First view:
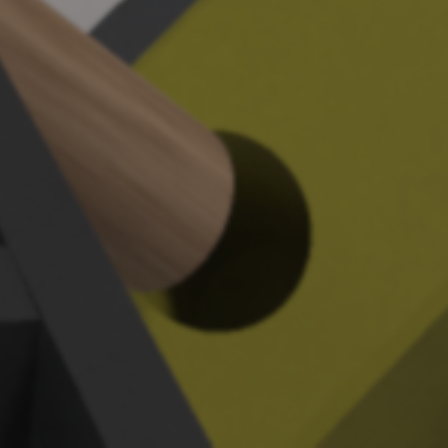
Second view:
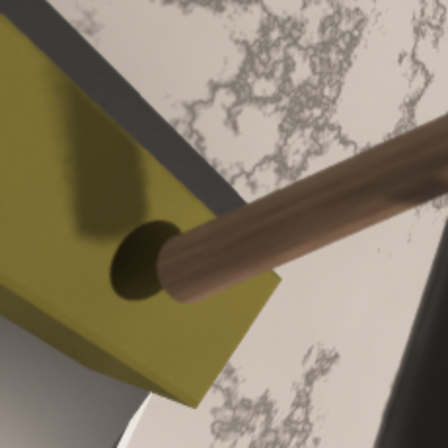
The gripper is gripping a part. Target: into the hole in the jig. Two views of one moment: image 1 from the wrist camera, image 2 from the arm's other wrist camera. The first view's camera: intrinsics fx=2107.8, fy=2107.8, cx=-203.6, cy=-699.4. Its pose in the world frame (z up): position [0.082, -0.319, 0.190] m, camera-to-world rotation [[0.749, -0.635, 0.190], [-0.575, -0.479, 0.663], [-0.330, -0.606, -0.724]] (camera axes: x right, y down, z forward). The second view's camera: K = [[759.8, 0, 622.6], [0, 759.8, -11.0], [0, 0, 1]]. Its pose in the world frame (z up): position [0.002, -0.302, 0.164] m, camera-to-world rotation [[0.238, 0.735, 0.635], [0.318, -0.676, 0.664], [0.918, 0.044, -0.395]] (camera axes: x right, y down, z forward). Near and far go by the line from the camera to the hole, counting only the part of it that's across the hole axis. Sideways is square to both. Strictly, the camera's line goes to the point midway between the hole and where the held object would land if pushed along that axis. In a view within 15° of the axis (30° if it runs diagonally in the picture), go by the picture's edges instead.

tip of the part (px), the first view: [162, 205]
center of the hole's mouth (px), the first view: [213, 228]
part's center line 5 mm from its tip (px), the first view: [107, 163]
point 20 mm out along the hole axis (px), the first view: [145, 123]
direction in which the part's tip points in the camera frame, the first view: [0.69, 0.63, 0.35]
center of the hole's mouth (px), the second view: [149, 260]
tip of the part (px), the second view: [186, 268]
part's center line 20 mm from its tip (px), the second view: [300, 218]
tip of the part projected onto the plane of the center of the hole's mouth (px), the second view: [139, 256]
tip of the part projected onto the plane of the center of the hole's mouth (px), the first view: [196, 254]

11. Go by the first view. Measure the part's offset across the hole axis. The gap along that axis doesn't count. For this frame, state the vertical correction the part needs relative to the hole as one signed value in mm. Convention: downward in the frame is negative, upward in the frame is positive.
+1 mm

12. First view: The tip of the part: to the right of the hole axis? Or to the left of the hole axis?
left

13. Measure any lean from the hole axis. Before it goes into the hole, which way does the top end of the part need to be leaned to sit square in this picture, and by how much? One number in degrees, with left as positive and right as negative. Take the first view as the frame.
-26°

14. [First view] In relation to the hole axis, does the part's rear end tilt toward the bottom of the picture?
no

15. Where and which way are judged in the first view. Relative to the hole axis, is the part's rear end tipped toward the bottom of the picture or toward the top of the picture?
up
